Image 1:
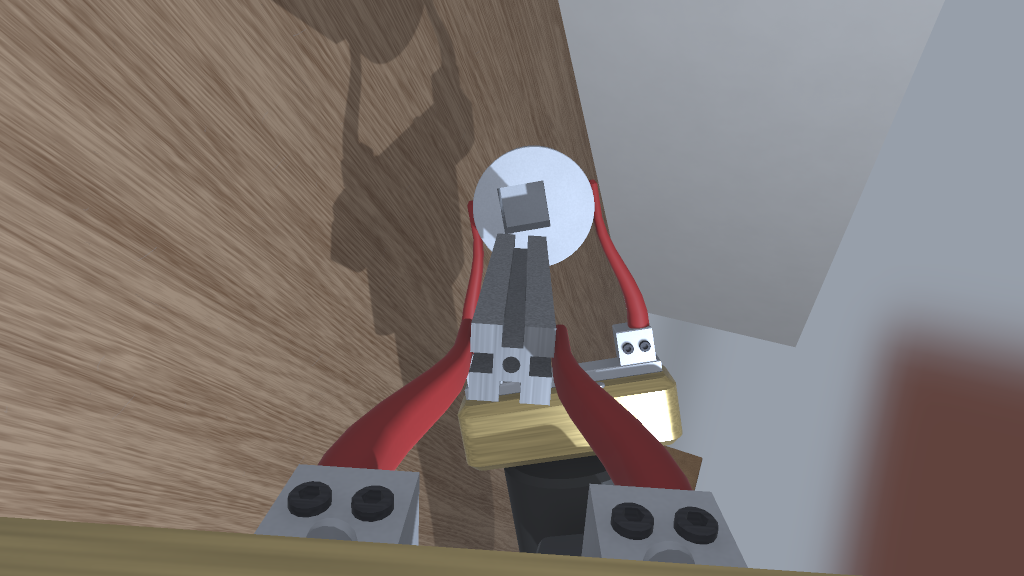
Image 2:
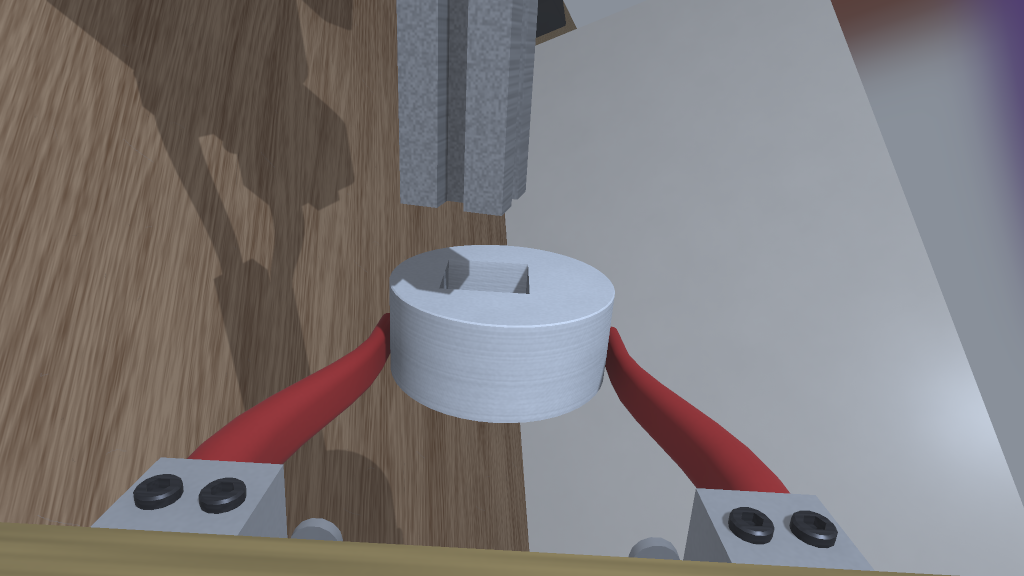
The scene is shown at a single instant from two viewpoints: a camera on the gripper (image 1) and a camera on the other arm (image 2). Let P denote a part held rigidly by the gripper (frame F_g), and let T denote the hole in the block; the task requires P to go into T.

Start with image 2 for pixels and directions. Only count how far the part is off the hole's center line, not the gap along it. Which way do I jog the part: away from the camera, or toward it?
away

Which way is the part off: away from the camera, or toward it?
toward

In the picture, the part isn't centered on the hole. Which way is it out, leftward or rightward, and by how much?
Leftward, 5 mm

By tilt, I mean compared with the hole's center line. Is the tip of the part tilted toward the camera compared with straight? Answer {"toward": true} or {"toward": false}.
{"toward": false}
